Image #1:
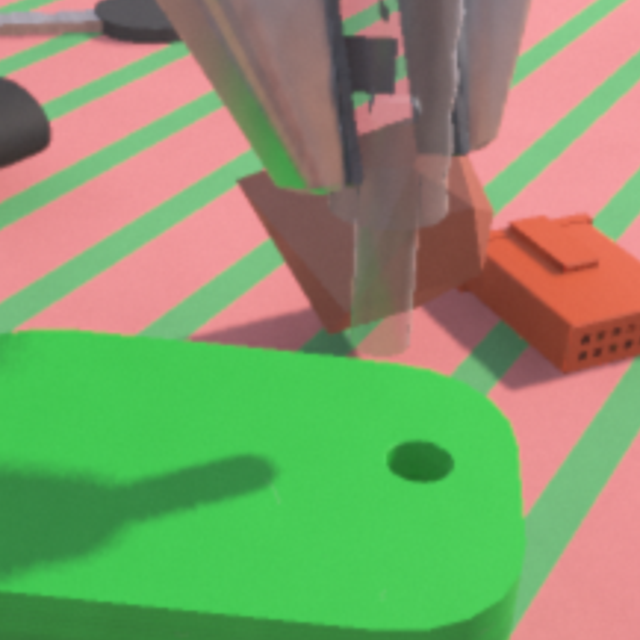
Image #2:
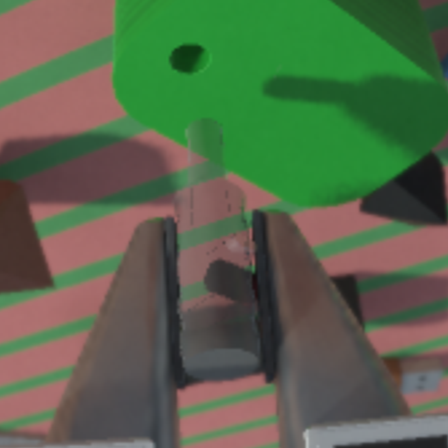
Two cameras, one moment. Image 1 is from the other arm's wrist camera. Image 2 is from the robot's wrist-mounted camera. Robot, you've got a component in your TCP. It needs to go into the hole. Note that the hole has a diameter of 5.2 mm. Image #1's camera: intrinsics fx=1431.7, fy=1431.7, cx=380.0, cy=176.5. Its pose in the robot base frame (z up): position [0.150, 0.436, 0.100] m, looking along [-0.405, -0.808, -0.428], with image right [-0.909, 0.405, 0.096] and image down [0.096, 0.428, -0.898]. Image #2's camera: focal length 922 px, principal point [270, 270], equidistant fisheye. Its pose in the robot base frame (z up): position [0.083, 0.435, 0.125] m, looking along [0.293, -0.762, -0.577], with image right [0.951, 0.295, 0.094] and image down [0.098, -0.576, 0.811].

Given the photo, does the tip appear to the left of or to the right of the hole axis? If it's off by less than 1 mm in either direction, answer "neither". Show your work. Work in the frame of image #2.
Tip at [204, 129], hole at [190, 59]
Gap along the axis ≈ 8.7 mm
Pushed straight in, it lands at [201, 83]
Its miss has a component of 10.1 px to the right
Scale that way ≈ 7.54 px/mm
Offset = 10.1 / 7.54 = 1.3 mm
Answer: Right
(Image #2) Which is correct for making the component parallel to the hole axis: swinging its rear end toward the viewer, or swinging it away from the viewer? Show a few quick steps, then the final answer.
If it were straight, the component would be seen about 46° from end-on
It's seen about 49° from end-on
Its rear end leans 49 - 46 = 3° away from the viewer, so its tip points toward the viewer
Answer: Toward
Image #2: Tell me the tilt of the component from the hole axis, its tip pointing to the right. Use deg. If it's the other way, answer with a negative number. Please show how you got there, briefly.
Tip at [204, 129]
30 mm back along its center line: [219, 337]
If it were straight, that would be at [218, 328]
The difference has a component of 0.5 px to the right
At about 9.16 px/mm, that's 0.5 / 9.16 = 0.1 mm
Its rear end leans asin(0.1 / 30) = 0° that way
Answer: 0
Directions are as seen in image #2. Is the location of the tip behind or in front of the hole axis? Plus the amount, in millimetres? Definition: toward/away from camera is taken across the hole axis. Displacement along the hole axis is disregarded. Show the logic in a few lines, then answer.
Image #2: tip at [204, 129], hole at [190, 59]
Image #1: tip at [379, 342], hole at [419, 460]
Let g be the gap along the axis, d the offset away from image #2's camera, and s the offset to the right in image #2
s ≈ 1.3 mm
In image #2 it looks 9.1 mm out along the axis: 0.66 g + 0.75 d - 0.01 s = 9.1
In image #1 it looks -4.1 mm across the axis (right is positive): -0.72 d - 0.69 s = -4.1
Solving: g = 8.8 mm, d = 4.4 mm
Answer: Behind, 4.4 mm
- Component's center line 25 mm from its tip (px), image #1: [399, 25]
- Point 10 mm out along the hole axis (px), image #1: [433, 350]
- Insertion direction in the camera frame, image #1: [-0.10, 0.90, 0.43]
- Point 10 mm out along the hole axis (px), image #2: [192, 112]
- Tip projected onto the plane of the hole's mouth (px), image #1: [369, 437]
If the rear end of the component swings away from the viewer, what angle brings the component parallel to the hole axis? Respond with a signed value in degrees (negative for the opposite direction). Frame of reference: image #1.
-3
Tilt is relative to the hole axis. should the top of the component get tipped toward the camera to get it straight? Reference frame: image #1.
yes
